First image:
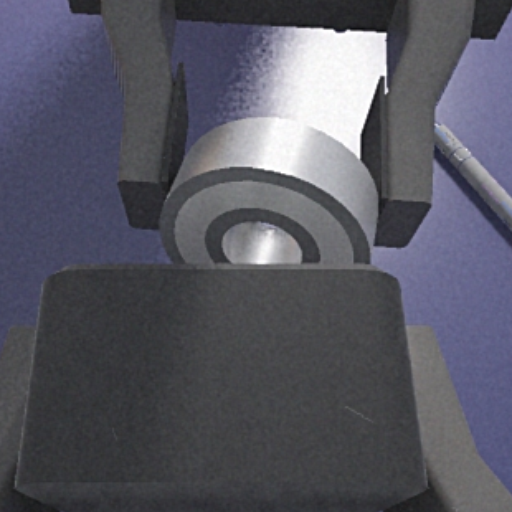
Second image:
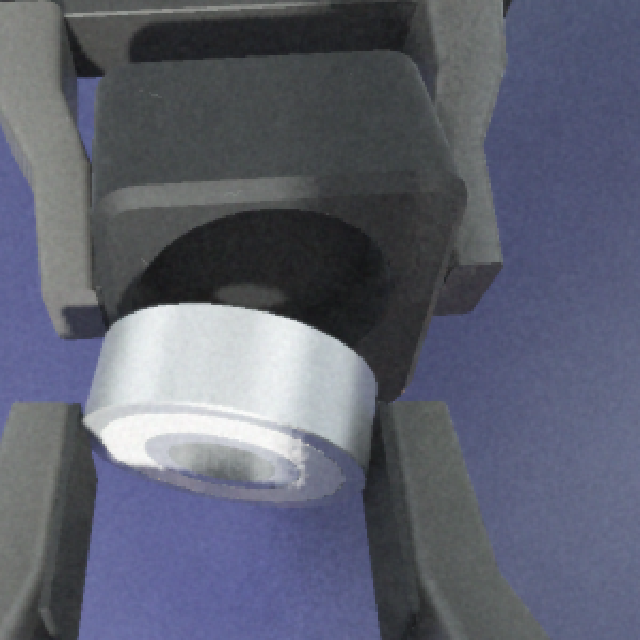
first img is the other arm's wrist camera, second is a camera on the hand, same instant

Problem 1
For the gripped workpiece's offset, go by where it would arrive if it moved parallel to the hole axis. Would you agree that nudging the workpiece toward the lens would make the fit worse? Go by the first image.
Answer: Yes
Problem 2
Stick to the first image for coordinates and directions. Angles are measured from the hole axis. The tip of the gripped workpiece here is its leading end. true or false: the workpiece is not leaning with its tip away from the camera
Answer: true
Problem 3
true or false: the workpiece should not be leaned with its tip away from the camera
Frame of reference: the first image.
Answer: false
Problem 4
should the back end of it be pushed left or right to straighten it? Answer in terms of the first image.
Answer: left
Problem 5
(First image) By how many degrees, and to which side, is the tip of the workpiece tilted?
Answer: 14° to the left
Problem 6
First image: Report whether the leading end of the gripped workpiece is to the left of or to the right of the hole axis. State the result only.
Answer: right
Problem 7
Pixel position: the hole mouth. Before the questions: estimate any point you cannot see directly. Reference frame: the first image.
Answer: (233, 321)
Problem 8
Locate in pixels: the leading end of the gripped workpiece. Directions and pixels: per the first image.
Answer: (261, 251)
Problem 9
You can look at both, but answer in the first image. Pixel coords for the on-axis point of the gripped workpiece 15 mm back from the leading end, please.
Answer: (276, 202)
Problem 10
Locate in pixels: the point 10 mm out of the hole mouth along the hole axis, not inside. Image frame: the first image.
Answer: (232, 277)
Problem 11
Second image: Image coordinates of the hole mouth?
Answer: (263, 306)
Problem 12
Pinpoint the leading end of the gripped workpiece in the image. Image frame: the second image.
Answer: (237, 374)
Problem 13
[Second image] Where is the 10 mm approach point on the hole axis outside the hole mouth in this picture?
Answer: (270, 351)
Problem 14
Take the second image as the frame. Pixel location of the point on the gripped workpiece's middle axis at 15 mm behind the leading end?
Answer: (221, 460)
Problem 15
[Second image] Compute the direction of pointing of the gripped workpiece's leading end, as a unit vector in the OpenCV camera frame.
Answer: [0.18, -0.88, 0.44]
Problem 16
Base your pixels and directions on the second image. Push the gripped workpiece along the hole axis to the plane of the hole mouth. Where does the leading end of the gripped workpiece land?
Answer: (229, 303)
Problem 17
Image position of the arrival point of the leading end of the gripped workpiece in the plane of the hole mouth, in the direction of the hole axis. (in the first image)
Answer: (263, 318)
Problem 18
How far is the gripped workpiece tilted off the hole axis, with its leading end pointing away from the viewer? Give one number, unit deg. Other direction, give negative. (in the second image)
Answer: -10
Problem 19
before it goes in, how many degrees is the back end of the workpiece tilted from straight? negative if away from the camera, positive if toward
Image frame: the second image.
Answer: -10°
